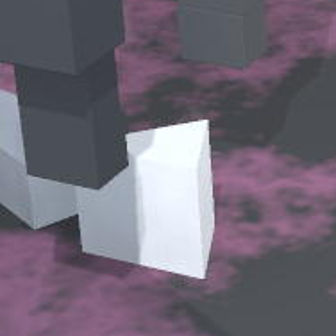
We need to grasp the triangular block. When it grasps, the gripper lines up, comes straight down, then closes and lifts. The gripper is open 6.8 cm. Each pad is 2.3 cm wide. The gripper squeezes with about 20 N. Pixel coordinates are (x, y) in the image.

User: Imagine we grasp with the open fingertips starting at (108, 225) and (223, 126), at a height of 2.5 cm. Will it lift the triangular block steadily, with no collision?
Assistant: Yes
